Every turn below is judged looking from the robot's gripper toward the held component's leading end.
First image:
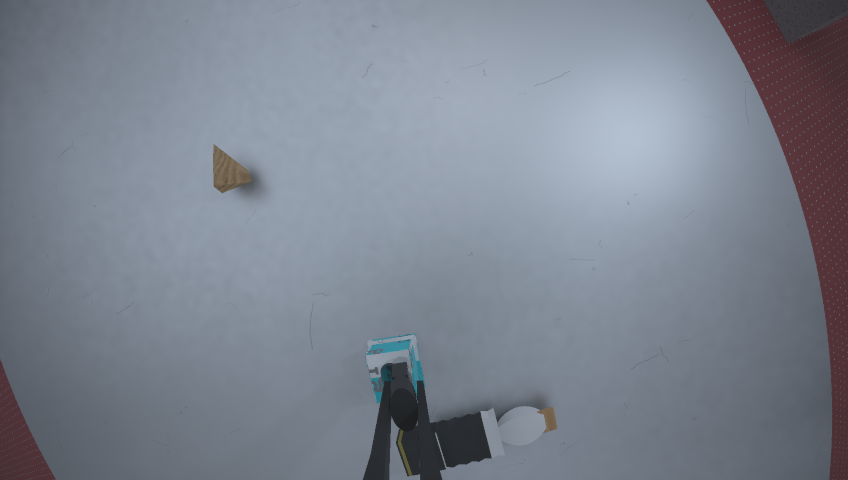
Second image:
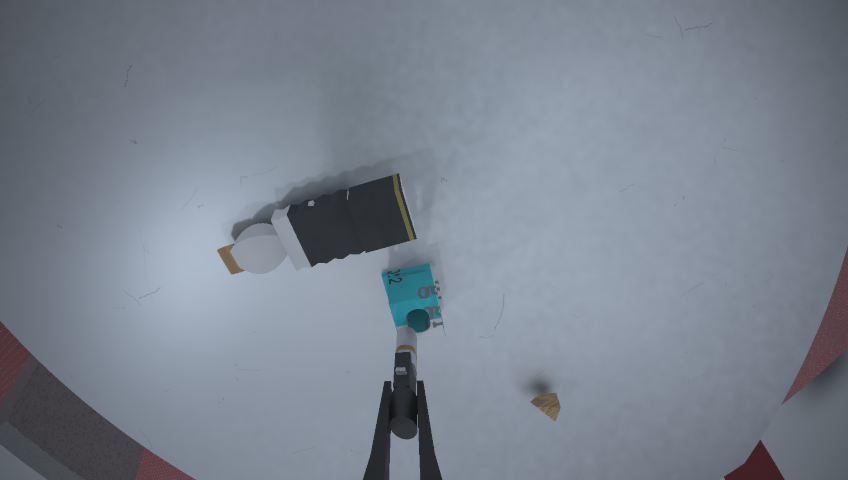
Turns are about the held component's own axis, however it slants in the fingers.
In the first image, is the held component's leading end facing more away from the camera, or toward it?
Away

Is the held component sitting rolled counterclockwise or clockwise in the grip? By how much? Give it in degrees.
Counterclockwise, 7.4°

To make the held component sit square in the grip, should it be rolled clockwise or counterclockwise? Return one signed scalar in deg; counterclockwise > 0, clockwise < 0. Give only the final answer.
-7.4
